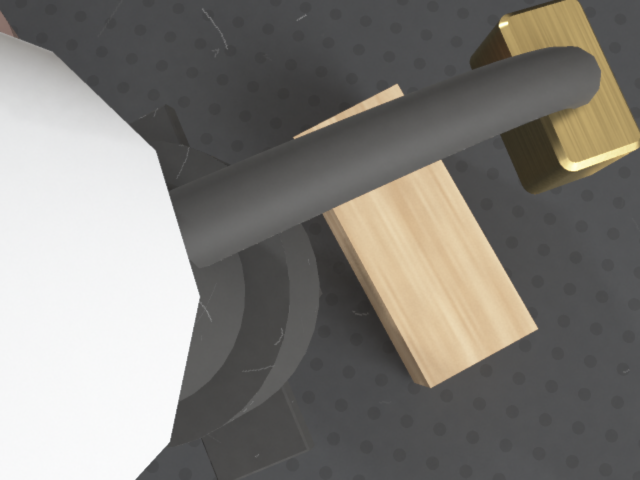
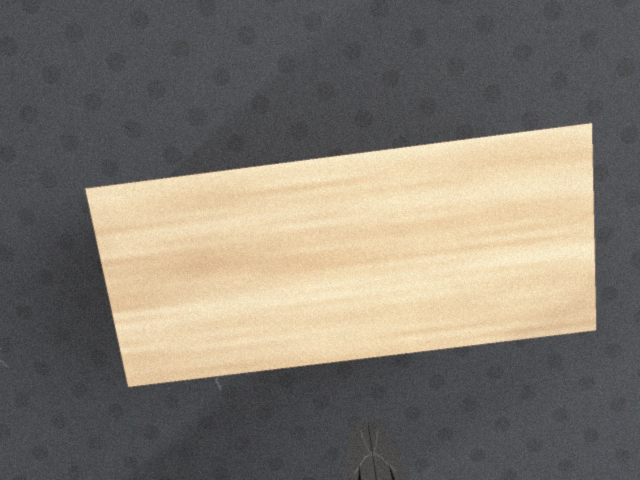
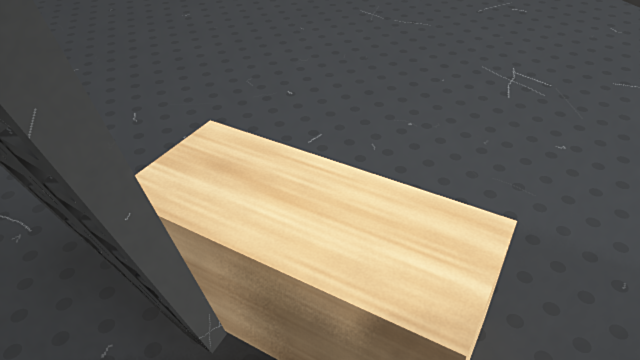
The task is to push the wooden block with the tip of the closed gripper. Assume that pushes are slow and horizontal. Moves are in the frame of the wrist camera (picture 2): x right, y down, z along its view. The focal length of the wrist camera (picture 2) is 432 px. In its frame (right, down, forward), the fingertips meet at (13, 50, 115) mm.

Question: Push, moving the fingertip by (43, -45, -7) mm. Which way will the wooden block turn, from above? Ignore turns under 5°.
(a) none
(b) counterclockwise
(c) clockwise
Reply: b

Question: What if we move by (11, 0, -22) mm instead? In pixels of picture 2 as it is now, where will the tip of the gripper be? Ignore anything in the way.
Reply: (429, 471)

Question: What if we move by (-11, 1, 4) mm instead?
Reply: (325, 425)

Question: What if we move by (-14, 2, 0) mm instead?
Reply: (313, 434)
